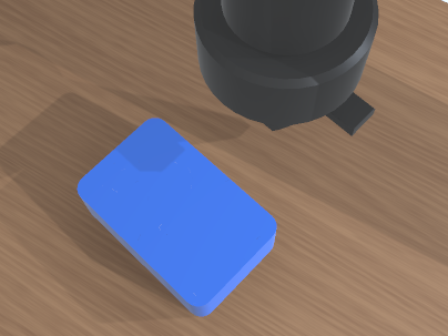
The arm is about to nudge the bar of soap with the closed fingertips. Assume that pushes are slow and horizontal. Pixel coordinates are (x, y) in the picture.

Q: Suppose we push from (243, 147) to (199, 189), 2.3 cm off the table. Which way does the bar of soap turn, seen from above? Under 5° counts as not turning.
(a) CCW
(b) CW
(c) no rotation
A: c
